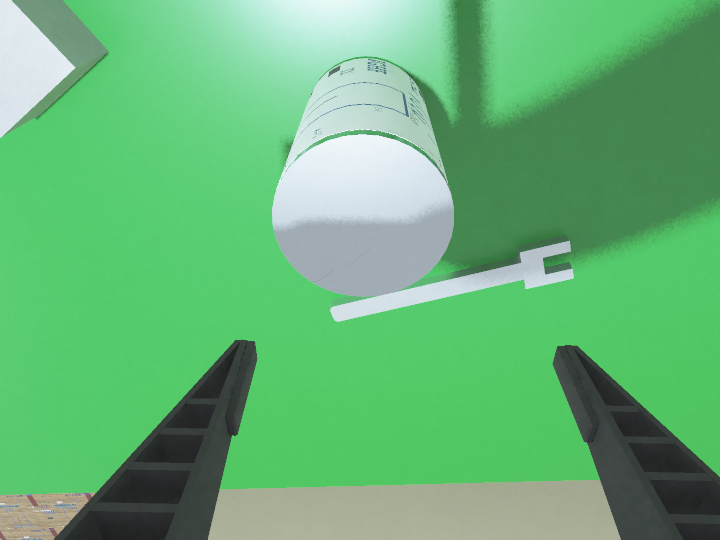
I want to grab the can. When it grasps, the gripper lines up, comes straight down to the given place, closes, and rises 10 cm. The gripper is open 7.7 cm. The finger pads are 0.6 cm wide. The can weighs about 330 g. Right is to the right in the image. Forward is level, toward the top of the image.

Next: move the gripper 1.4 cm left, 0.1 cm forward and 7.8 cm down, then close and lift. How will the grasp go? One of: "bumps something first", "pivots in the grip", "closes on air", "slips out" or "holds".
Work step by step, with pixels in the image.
Open fingertips: (256, 209) and (458, 211)
Their height above the table: 11.1 cm
Way in: clear.
The fingers overlap it by 1.1 cm from their tips.
Width at the pads: 6.5 cm
Once gripped, the pads press on it head-on.
Weight: about 330 g
Center of mass: (364, 160), 0.1 cm horizontally from the middle of where it's gripped
The pads can hold that.
Answer: holds
